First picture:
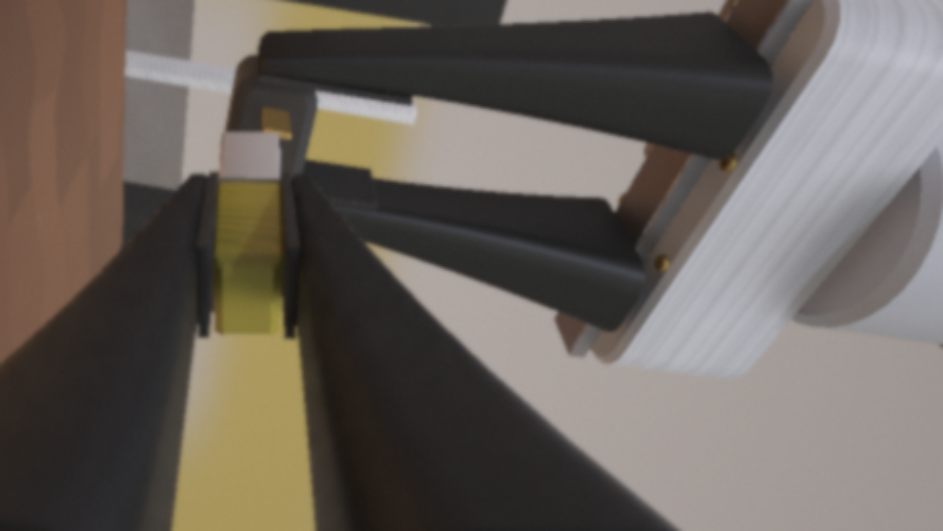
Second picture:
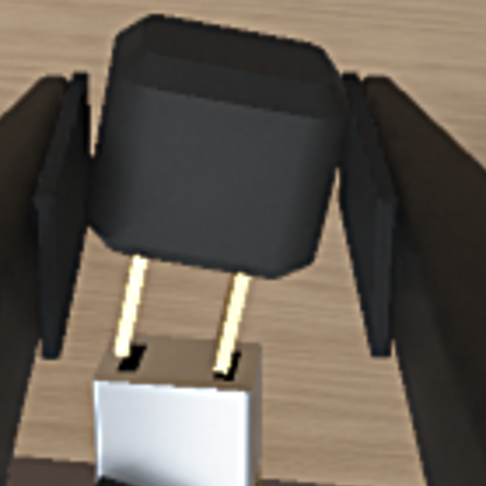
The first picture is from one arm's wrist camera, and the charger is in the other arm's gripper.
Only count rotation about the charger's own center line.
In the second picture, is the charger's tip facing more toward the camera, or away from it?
Away
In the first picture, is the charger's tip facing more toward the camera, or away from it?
Toward
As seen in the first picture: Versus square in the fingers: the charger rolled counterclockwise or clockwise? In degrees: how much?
Clockwise, 1 deg
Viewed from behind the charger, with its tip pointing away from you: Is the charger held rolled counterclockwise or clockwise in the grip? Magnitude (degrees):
Counterclockwise, 1 deg
